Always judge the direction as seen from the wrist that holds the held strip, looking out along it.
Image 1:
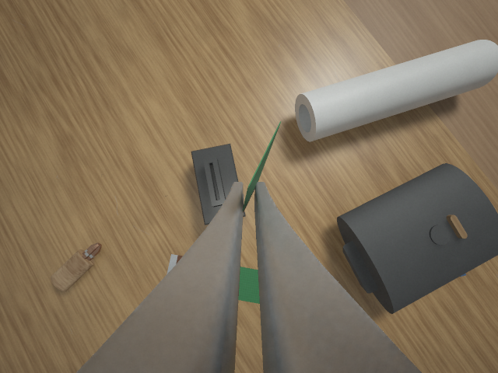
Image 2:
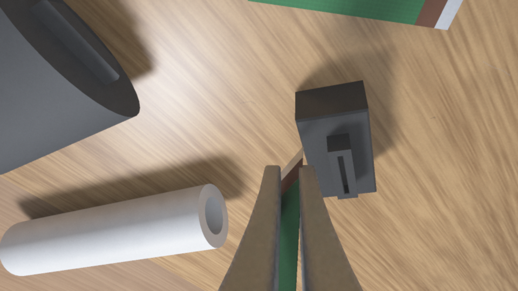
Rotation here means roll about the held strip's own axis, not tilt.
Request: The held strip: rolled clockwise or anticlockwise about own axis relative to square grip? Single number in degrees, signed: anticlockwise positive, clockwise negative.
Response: -25

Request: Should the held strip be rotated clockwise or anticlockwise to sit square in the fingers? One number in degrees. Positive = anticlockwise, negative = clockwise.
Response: 25
